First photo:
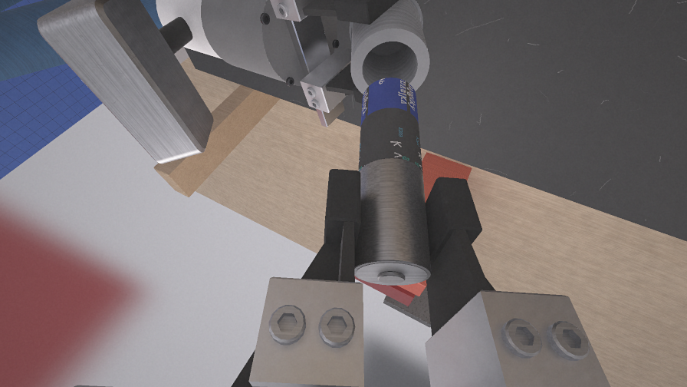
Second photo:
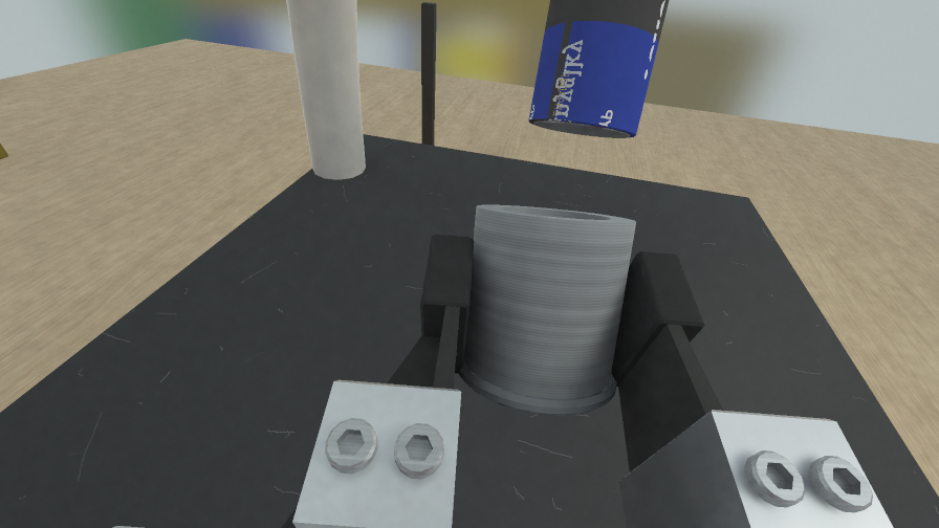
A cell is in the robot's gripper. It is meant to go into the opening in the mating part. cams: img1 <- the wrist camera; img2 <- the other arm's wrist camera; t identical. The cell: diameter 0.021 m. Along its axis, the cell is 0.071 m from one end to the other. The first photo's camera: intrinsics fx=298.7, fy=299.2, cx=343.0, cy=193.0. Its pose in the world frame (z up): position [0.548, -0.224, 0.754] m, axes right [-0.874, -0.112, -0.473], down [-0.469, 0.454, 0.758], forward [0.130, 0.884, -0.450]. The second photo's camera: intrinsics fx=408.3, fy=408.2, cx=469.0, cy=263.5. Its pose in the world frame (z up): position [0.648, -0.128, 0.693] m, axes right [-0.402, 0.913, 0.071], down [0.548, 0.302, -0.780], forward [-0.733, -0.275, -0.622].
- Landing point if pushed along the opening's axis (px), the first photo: [386, 76]
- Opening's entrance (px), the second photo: [553, 212]
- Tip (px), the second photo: [580, 130]
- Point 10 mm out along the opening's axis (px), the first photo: [391, 82]
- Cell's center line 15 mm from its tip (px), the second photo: [597, 48]
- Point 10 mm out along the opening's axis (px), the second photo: [559, 164]
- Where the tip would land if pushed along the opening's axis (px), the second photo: [569, 214]
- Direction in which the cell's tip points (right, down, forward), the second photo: [-0.15, 0.96, 0.25]

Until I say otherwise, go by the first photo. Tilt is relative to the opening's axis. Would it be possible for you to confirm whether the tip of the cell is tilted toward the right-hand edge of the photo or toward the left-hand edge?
It is tilted toward the right-hand edge.

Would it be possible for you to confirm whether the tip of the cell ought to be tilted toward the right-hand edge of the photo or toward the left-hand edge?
It ought to be tilted toward the left-hand edge.
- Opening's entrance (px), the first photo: [389, 69]

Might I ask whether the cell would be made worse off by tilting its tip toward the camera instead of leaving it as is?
Yes

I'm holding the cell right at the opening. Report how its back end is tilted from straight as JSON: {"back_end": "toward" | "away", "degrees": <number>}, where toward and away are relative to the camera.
{"back_end": "away", "degrees": 4.0}
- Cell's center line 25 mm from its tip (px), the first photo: [389, 148]

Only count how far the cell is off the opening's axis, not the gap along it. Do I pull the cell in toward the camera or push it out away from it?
Pull it in toward the camera, 3 mm.

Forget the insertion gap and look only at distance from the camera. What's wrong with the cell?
Too far from the camera.
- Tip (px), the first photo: [388, 99]
